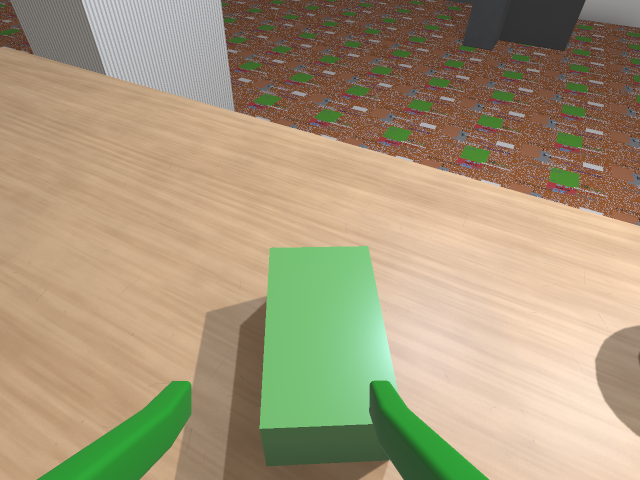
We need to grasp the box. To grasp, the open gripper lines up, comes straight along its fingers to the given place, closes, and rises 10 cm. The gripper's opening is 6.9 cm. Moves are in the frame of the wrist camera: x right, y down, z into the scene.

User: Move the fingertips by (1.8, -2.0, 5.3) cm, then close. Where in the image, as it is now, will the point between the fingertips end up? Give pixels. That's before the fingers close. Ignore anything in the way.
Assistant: (326, 320)

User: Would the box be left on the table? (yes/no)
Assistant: no

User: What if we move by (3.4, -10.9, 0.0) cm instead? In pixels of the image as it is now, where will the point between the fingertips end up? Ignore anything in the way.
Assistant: (369, 119)

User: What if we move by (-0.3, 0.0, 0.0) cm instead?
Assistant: (273, 399)

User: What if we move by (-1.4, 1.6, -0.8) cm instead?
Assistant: (240, 451)

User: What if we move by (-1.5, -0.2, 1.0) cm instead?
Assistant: (246, 383)
